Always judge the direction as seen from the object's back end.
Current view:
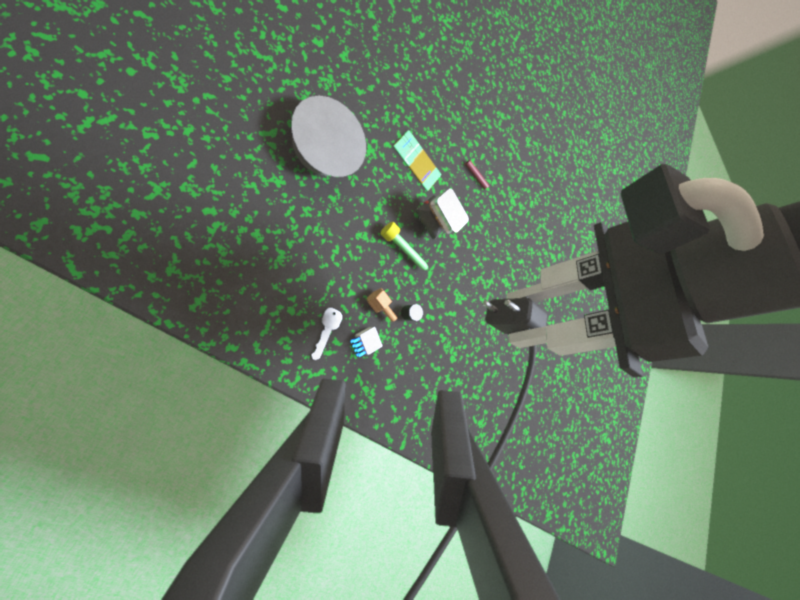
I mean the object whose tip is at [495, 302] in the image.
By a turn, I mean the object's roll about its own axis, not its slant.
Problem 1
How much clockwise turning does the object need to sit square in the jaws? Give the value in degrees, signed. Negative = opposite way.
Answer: +12
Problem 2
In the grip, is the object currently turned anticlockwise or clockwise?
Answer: anticlockwise
